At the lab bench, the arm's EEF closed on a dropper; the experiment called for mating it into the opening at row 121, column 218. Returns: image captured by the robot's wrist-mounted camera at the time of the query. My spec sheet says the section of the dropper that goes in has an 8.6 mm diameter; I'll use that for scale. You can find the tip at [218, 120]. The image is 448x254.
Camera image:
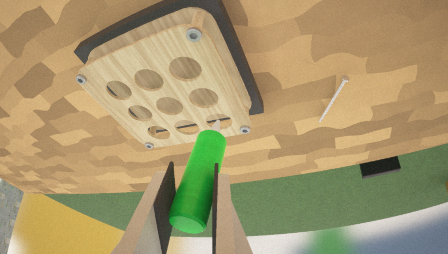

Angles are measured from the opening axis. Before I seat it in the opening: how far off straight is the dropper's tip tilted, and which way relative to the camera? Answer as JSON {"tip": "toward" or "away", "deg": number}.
{"tip": "away", "deg": 14}
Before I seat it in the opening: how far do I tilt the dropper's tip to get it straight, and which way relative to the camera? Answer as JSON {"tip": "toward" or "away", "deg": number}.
{"tip": "toward", "deg": 14}
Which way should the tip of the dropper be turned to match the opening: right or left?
Left
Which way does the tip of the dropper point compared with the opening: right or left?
Right
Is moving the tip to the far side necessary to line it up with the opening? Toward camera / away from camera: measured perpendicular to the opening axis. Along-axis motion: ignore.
yes
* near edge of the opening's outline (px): [219, 113]
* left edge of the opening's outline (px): [205, 120]
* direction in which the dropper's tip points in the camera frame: [0.17, -0.63, 0.76]
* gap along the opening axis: 7 mm
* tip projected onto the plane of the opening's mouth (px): [219, 111]
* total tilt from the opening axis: 16°
